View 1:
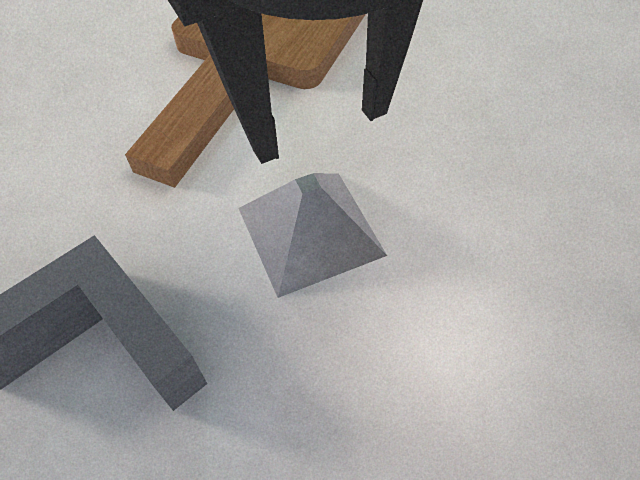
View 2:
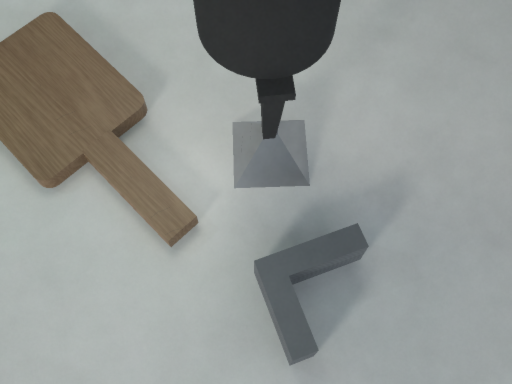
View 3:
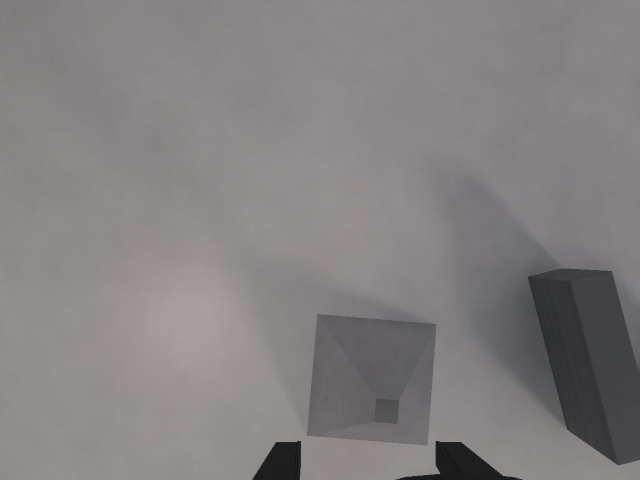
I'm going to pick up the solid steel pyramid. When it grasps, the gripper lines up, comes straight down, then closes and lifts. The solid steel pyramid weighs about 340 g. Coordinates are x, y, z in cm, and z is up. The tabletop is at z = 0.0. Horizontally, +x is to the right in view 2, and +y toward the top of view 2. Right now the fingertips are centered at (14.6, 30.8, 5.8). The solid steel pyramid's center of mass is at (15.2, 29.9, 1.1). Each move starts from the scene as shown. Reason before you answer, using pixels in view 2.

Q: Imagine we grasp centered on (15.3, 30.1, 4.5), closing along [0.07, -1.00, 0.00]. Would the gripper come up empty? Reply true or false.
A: Open fingertips: (270, 93) and (275, 148)
Their height above the table: 4.5 cm
Way in: clear.
Between the pads: nothing. They close 0.8 cm short of it.
Answer: true

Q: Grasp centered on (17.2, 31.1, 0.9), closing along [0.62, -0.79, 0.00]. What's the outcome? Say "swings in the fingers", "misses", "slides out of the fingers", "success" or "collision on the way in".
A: Open fingertips: (279, 113) and (315, 152)
Their height above the table: 0.9 cm
Way in: clear.
The fingers overlap it by 1.2 cm from their tips.
They meet a corner or a slope.
That's too steep for friction to hold.
Answer: slides out of the fingers
